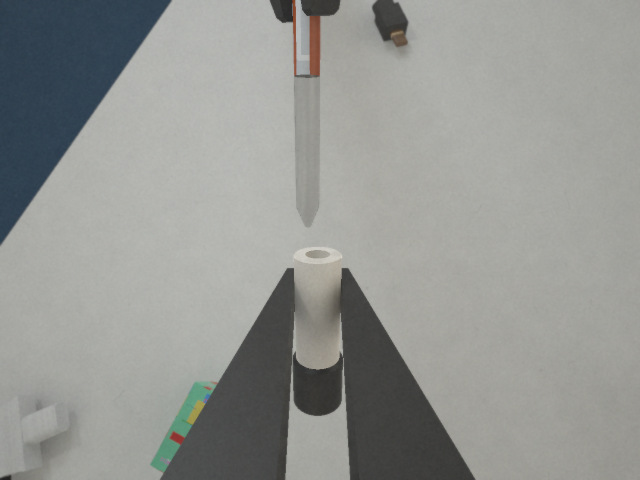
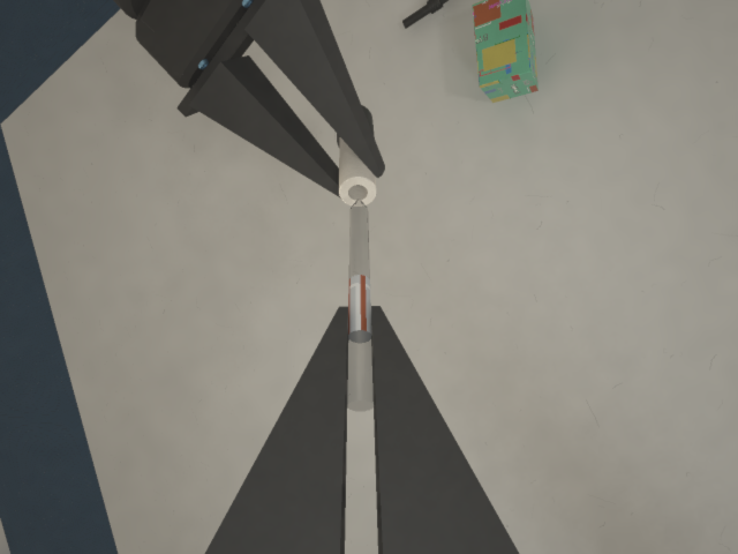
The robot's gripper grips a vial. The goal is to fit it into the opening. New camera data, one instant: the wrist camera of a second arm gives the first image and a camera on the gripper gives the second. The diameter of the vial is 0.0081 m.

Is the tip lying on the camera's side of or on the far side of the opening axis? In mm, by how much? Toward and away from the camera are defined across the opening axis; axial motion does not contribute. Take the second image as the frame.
5 mm to the camera's side

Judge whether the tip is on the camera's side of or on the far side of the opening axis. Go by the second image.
camera's side

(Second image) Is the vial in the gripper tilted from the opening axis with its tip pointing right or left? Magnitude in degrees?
1° right

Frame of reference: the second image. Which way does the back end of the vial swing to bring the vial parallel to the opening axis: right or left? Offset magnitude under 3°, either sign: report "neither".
neither

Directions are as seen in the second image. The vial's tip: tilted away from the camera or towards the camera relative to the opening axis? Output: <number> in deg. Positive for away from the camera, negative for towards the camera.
1
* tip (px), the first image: [307, 226]
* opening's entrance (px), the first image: [317, 254]
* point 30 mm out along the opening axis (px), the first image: [317, 173]
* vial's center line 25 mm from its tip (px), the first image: [307, 154]
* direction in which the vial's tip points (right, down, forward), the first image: [-0.01, 0.94, 0.34]
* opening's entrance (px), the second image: [357, 192]
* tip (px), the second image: [358, 200]
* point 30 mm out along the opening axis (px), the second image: [359, 236]
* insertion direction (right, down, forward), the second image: [-0.04, -0.78, 0.63]
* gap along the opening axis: 12 mm
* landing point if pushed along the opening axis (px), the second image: [358, 184]
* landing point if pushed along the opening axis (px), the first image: [308, 257]

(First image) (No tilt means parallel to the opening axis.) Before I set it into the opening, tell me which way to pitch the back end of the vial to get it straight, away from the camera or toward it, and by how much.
Away from the camera by 2°

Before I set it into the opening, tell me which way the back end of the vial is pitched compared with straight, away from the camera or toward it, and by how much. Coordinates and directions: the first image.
Toward the camera by 2°
